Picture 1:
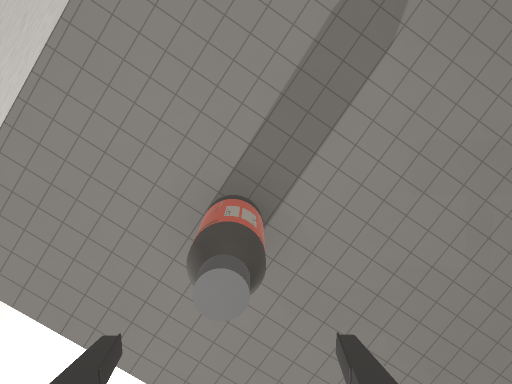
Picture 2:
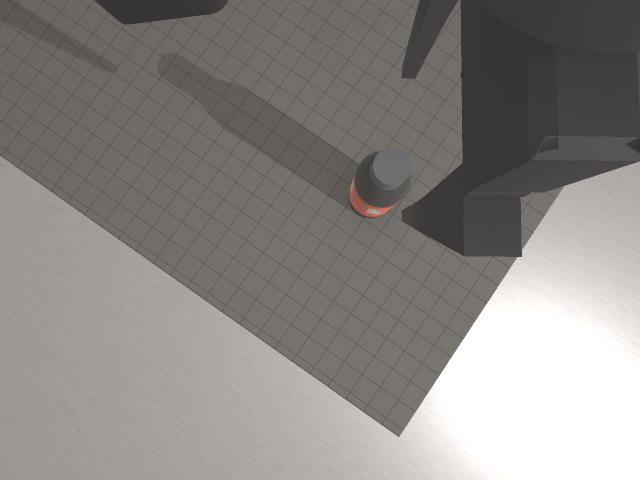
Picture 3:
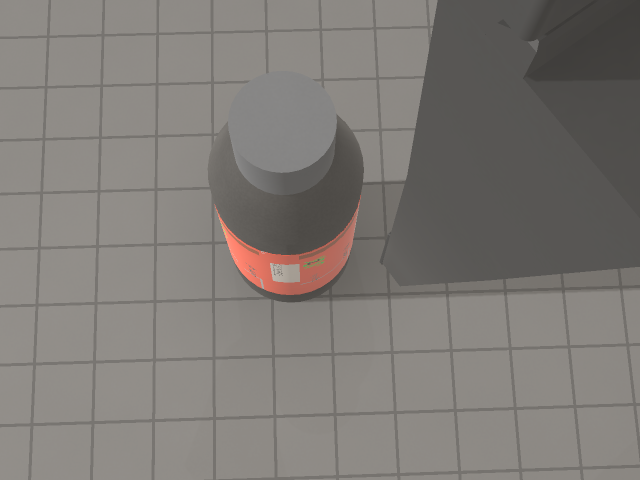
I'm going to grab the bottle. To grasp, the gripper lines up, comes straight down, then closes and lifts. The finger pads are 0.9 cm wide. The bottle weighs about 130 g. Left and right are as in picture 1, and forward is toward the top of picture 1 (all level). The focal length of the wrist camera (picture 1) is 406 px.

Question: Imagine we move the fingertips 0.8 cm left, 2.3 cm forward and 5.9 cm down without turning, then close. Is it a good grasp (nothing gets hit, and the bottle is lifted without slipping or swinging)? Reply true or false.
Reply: false

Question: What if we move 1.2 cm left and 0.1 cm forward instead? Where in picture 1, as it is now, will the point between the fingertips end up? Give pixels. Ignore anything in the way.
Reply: (200, 341)

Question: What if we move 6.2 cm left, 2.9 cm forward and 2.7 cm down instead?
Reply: (97, 253)
